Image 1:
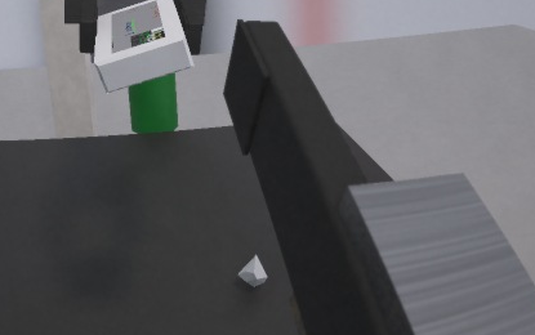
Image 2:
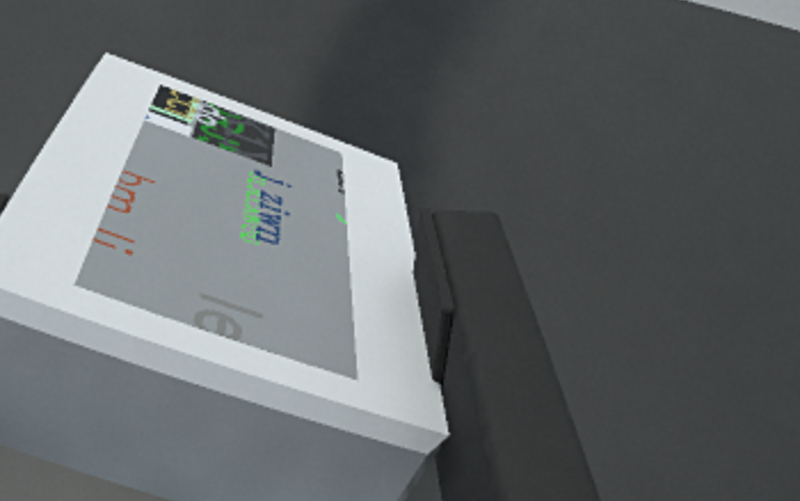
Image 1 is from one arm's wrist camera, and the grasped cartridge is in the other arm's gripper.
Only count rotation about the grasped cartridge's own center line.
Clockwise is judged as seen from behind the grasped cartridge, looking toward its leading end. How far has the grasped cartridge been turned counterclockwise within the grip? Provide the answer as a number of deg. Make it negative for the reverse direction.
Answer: -20
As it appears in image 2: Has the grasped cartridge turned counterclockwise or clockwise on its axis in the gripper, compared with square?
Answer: Clockwise
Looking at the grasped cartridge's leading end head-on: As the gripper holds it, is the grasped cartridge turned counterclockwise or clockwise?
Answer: Counterclockwise
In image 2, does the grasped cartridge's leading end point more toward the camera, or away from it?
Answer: Away
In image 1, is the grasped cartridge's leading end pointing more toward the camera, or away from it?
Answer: Toward
